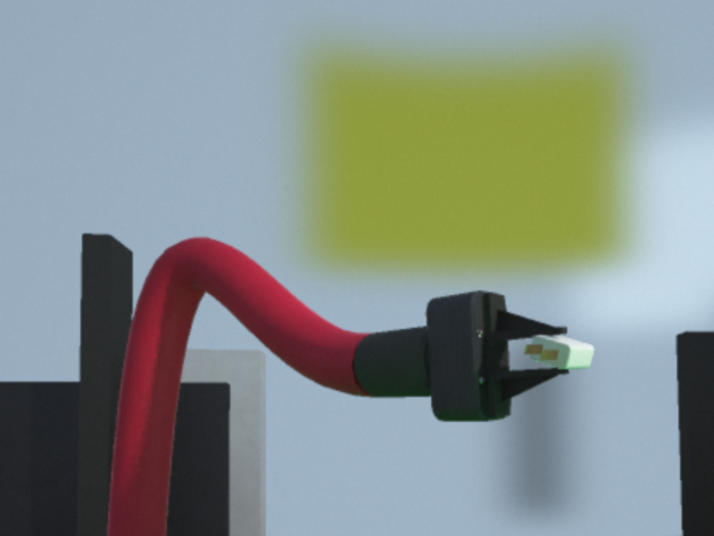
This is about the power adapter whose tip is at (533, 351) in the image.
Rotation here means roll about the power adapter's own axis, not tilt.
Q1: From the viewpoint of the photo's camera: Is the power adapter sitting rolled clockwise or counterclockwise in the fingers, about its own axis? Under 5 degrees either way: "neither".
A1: Clockwise
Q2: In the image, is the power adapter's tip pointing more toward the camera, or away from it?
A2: Toward
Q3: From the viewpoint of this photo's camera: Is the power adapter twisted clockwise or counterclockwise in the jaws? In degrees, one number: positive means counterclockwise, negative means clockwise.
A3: -19
